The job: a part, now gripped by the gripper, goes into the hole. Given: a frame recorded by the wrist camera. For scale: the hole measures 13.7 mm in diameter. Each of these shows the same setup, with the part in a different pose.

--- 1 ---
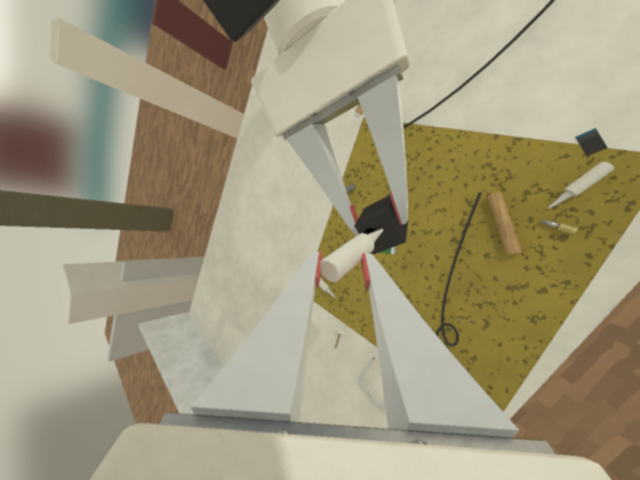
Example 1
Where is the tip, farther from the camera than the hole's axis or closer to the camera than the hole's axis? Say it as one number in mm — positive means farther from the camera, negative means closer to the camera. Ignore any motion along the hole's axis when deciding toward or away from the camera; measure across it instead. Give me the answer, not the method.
-10.6
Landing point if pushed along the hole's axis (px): (382, 227)

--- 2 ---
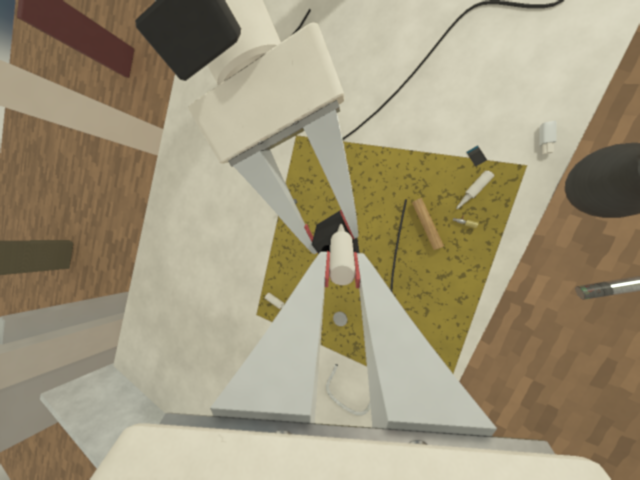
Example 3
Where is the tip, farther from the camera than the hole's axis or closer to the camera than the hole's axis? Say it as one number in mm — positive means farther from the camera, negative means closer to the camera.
-28.3
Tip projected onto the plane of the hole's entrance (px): (341, 224)

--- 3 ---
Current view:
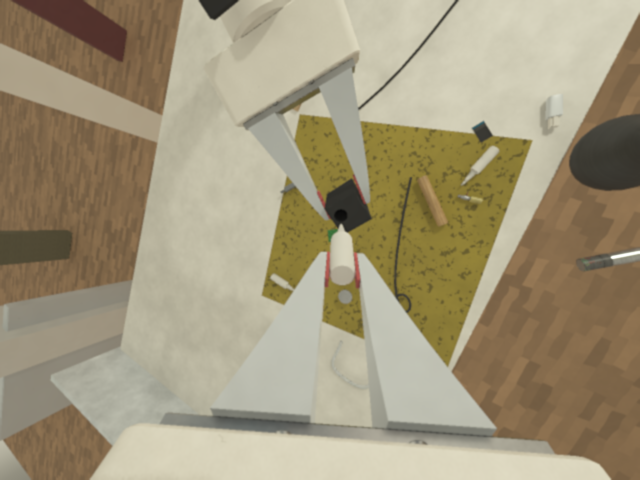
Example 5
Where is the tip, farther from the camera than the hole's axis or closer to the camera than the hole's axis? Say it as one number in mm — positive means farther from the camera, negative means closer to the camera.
0.0
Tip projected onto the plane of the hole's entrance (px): (340, 215)

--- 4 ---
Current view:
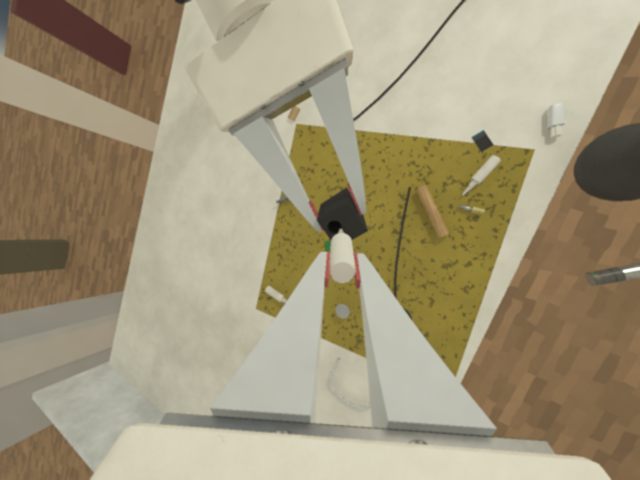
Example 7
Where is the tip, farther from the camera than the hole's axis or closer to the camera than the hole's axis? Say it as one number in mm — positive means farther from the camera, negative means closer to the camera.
2.1
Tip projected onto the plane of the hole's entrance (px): (340, 229)

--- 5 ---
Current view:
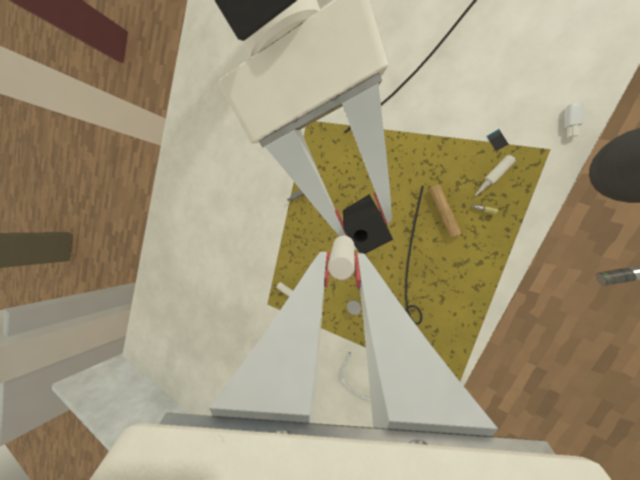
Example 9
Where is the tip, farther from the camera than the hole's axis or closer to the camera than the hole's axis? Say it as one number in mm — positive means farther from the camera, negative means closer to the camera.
-4.6
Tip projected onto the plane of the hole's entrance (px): (344, 233)

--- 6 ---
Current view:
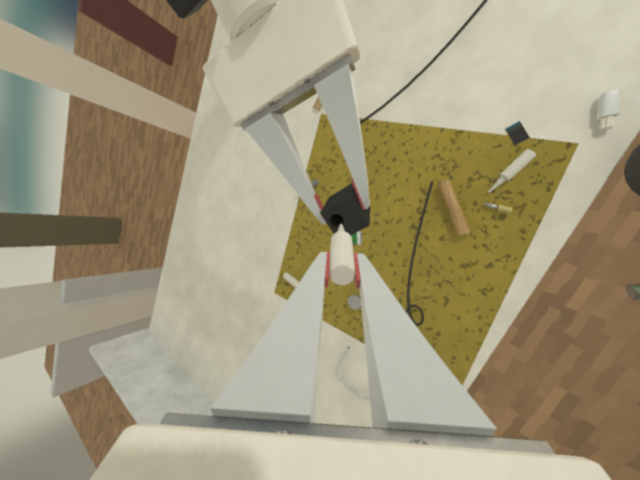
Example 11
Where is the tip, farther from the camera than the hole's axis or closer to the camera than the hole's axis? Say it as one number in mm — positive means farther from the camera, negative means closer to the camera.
-1.6
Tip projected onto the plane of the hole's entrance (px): (342, 220)
